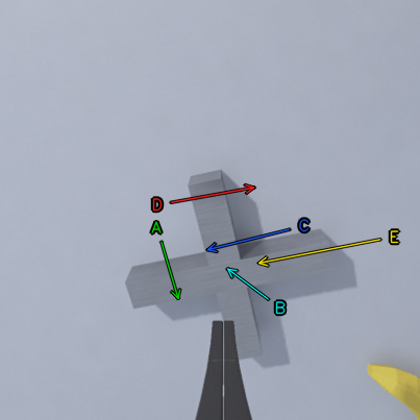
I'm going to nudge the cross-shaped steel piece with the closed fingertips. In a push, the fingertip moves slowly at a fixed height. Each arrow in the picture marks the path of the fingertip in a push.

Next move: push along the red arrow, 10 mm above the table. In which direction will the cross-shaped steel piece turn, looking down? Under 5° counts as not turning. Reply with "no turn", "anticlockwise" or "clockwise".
clockwise
